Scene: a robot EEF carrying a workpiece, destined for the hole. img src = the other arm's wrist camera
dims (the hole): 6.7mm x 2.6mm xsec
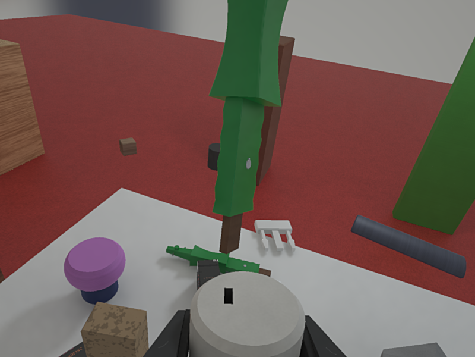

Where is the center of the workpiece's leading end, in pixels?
(229, 250)

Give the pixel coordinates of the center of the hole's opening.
(228, 295)

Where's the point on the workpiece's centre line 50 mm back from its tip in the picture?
(251, 55)

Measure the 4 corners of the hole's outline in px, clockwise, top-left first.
(224, 287), (232, 288), (233, 304), (223, 303)

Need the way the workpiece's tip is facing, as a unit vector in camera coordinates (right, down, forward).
[-0.11, 0.99, 0.11]

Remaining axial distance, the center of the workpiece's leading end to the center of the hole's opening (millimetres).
17 mm

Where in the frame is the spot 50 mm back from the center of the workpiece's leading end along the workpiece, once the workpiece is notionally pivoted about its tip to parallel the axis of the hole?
(244, 46)

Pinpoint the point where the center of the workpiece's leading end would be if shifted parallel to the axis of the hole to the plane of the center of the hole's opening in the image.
(225, 301)

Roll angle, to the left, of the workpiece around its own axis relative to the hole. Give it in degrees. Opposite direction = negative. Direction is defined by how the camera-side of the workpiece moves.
33

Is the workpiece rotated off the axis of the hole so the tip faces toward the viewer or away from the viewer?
toward

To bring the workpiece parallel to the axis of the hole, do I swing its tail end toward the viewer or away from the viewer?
toward

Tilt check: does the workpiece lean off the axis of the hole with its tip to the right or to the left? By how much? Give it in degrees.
left, 2°

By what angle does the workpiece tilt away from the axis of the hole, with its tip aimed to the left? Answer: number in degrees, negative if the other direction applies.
2

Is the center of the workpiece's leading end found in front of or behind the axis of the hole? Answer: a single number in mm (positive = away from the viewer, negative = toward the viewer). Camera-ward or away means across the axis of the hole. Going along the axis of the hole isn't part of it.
-2
